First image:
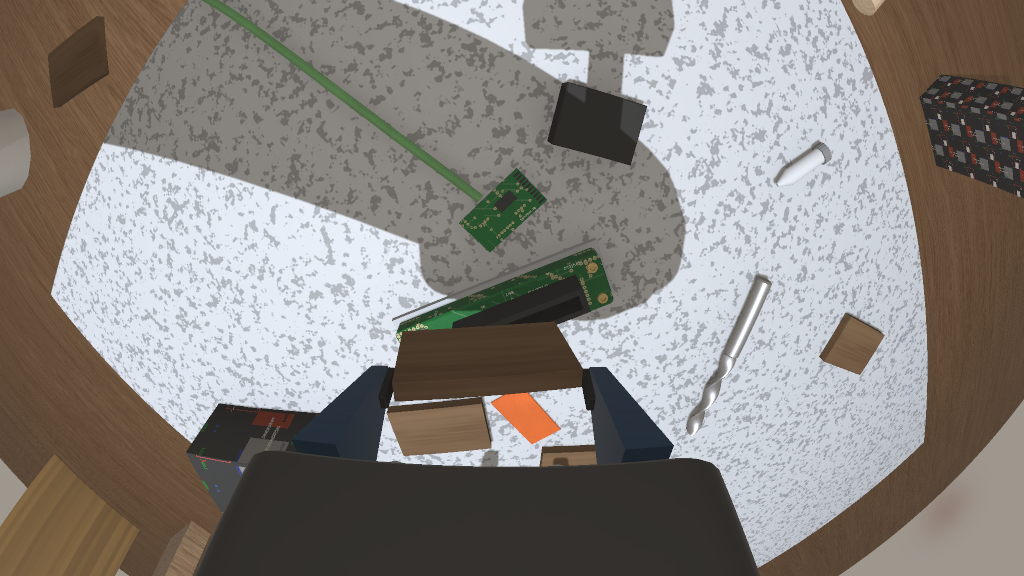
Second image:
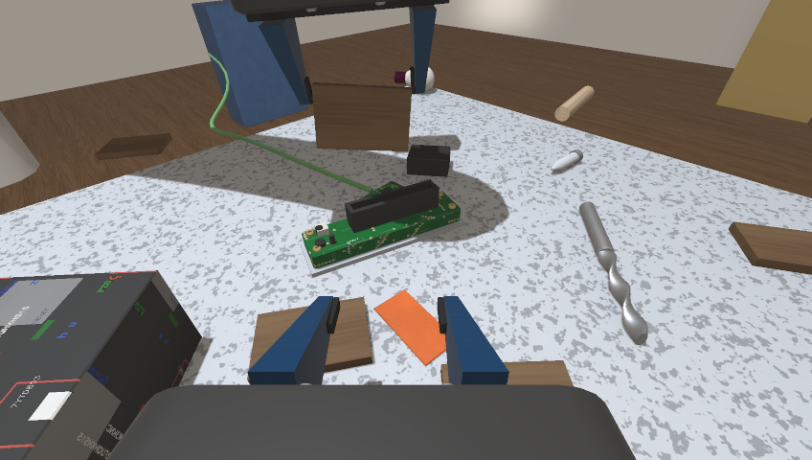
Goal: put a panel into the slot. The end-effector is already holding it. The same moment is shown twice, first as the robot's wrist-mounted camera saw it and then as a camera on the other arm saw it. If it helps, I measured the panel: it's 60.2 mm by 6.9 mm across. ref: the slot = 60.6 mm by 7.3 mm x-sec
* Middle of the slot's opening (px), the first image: [520, 326]
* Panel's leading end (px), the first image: [479, 334]
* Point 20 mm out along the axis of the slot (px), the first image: [523, 349]
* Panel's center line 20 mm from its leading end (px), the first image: [484, 357]
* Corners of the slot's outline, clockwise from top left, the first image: [458, 342], [578, 296], [583, 309], [465, 354]
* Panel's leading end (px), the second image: [363, 148]
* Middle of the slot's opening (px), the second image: [393, 195]
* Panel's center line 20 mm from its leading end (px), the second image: [362, 118]
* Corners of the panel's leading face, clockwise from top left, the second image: [318, 145], [407, 148], [407, 151], [316, 148]
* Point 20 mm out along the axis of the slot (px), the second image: [391, 169]
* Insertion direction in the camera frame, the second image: [0.02, 0.78, 0.63]
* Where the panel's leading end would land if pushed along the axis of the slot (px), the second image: [367, 185]
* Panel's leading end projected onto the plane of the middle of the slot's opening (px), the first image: [480, 300]

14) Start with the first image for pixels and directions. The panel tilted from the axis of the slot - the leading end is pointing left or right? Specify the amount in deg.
5 deg left

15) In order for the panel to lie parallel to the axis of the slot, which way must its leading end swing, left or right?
Right

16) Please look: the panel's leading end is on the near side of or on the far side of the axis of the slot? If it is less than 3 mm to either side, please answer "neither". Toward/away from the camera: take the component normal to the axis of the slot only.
Near side

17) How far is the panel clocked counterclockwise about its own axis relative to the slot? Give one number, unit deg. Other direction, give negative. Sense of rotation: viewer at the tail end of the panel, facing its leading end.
-22

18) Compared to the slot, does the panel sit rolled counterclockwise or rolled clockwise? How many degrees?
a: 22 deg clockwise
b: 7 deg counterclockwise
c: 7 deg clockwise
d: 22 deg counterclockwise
a

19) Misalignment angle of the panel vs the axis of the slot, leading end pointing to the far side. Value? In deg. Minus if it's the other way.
6

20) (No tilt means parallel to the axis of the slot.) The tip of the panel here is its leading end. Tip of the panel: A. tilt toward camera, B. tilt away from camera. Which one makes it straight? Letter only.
A

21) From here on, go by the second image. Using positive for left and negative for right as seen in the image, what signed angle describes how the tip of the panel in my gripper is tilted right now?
5°

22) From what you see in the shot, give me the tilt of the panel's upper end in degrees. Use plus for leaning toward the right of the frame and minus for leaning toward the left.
5°
